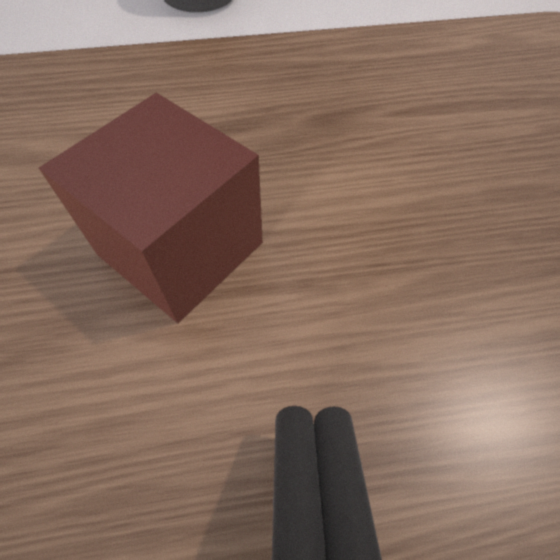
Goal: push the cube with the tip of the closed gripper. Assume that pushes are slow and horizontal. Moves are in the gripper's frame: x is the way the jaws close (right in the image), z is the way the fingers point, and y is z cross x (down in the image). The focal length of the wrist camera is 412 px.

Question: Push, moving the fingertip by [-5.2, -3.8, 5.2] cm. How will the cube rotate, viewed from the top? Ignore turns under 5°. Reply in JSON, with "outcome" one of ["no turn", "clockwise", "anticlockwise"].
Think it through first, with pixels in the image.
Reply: The push goes from [313, 424] to [164, 233].
In the image, it goes mostly up.
The center of mass is at [167, 211]. Projected to the push's height, it's at [172, 224].
The push's line passes left of the center of mass.
Pushing up, left of the center of mass, turns it clockwise.
Answer: {"outcome": "clockwise"}
